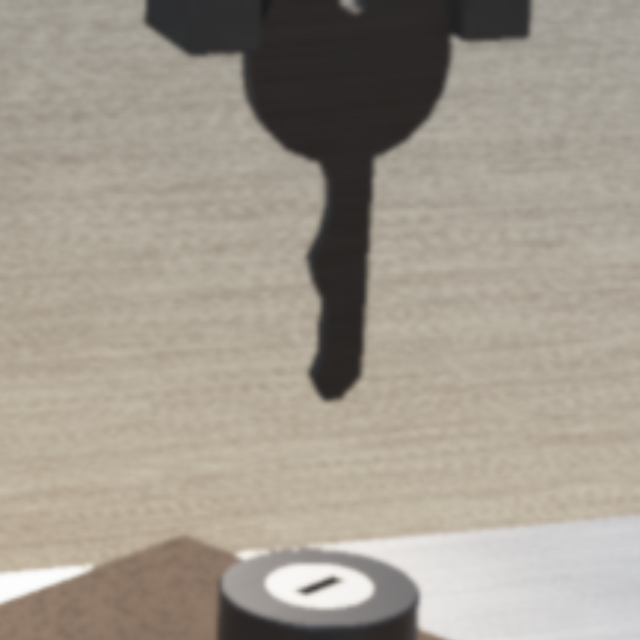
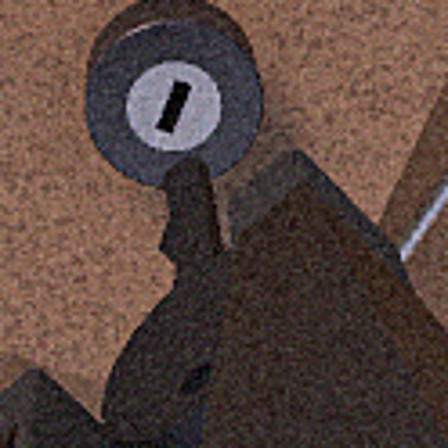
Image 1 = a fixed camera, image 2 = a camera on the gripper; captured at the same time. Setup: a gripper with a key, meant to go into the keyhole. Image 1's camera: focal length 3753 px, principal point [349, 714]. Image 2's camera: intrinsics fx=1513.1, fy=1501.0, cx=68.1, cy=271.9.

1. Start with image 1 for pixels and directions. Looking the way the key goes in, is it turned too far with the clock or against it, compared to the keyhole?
With it
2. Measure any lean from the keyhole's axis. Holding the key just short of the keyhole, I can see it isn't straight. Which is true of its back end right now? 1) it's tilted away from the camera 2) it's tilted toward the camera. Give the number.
2
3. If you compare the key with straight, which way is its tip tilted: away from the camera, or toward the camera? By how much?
Away from the camera, 3.4 degrees
